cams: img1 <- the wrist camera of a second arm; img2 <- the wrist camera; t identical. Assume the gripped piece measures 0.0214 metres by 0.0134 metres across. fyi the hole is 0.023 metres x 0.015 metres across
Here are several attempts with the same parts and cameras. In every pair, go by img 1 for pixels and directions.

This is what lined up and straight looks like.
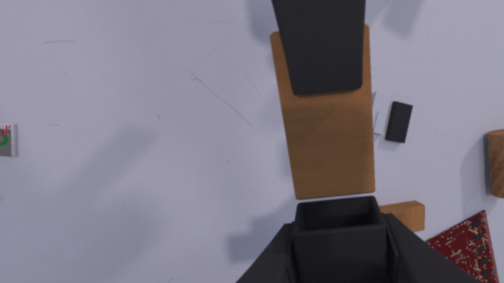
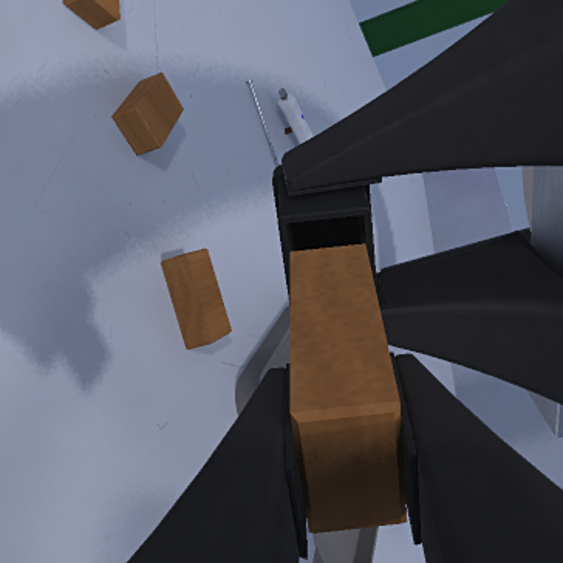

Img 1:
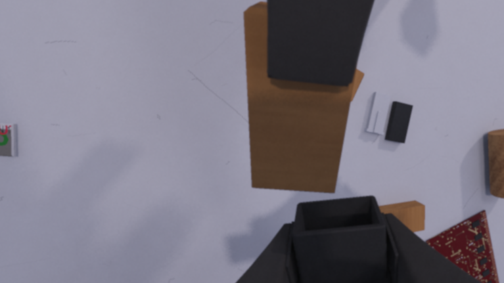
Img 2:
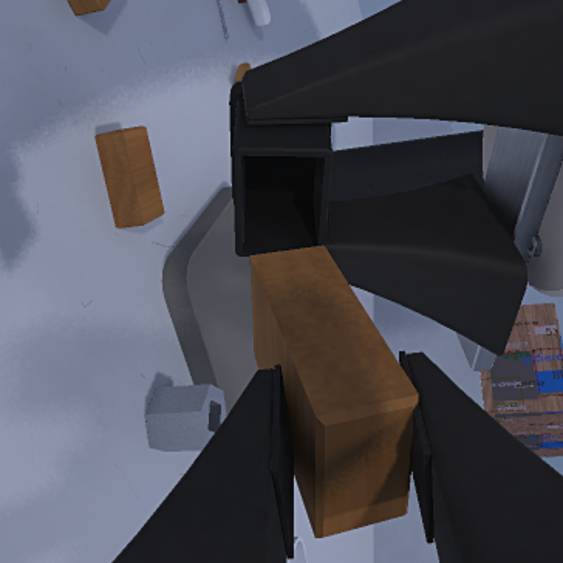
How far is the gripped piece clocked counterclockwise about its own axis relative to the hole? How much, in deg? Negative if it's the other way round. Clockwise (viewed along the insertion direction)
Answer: 1

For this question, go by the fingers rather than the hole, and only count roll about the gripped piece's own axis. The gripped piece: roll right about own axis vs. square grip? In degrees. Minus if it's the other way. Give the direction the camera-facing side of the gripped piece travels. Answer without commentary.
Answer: -6
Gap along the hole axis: 14 mm

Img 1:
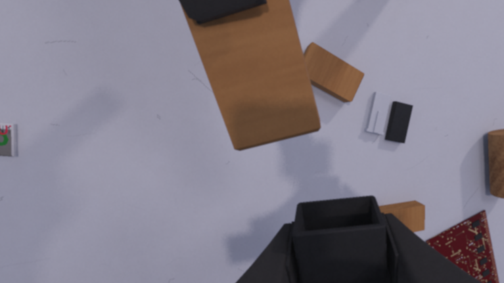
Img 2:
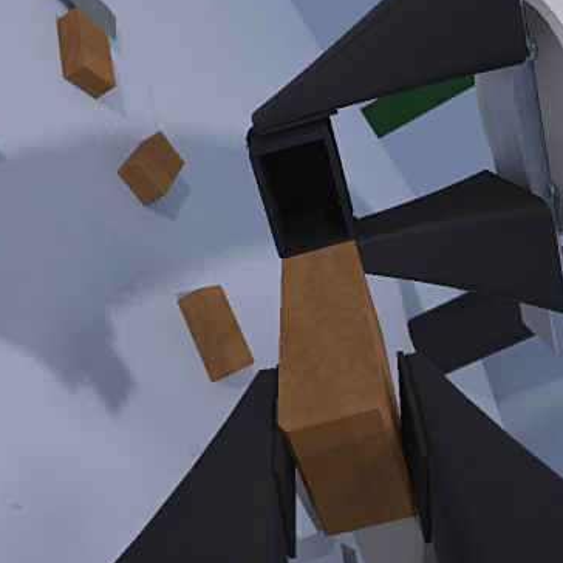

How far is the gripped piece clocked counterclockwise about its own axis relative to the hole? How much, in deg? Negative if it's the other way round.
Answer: 2

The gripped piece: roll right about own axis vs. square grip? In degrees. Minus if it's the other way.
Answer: 10
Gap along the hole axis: 26 mm

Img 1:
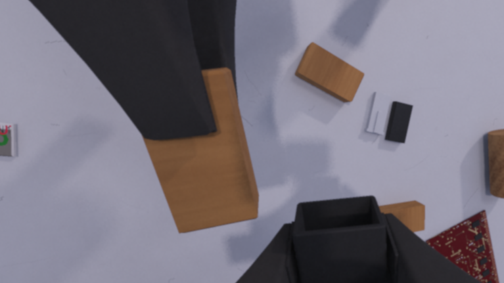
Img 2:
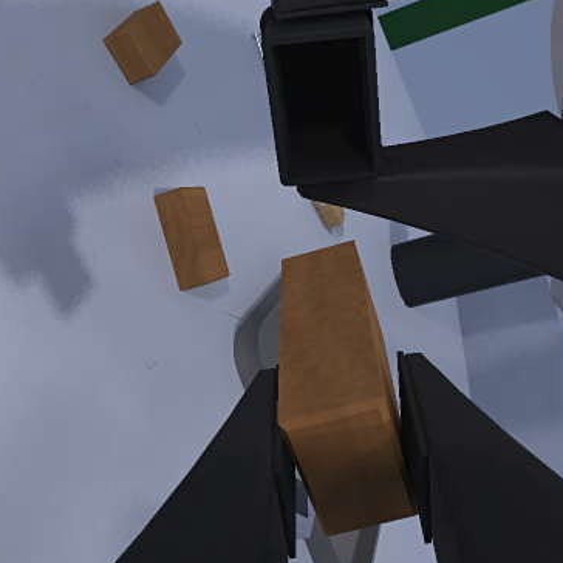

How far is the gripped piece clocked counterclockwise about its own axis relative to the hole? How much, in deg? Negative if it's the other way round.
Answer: 10

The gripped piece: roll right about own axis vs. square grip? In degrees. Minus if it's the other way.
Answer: 10
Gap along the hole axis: 2 mm
